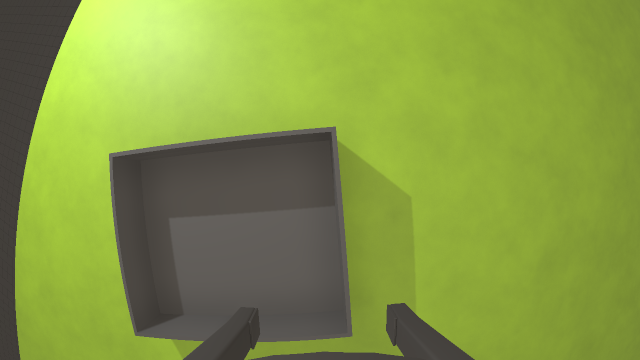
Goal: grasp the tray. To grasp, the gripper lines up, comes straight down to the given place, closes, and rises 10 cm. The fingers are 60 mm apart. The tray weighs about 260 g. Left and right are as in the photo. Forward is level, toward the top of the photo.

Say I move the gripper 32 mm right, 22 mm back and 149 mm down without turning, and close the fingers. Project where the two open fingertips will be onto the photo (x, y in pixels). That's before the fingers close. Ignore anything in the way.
(323, 276) and (386, 273)

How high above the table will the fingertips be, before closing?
26 mm

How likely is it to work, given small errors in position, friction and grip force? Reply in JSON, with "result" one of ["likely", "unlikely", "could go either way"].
{"result": "likely"}

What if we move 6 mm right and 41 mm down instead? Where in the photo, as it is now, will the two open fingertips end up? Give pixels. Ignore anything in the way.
(282, 292) and (383, 289)

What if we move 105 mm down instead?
(283, 265) and (359, 263)
